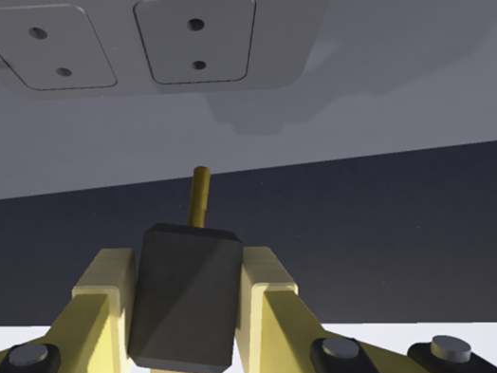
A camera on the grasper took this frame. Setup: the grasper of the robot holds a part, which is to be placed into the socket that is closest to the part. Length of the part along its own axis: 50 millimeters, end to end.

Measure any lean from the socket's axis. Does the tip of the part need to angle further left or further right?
Further left
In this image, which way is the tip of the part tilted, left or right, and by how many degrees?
Right, 8 degrees
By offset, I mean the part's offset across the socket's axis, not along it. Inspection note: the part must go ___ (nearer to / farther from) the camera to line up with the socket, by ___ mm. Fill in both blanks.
Nearer to, 1.4 mm
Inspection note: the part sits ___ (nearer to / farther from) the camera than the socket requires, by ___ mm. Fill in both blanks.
Farther from, 1.4 mm
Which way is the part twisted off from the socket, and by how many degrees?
Clockwise, 4°
